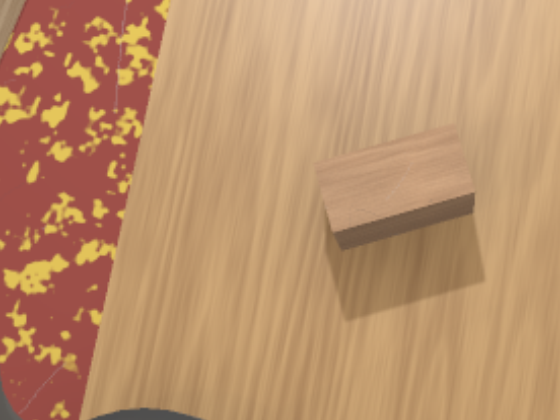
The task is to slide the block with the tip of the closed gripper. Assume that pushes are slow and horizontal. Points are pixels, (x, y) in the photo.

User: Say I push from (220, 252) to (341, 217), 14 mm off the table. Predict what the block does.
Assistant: It slides along with almost no turn.
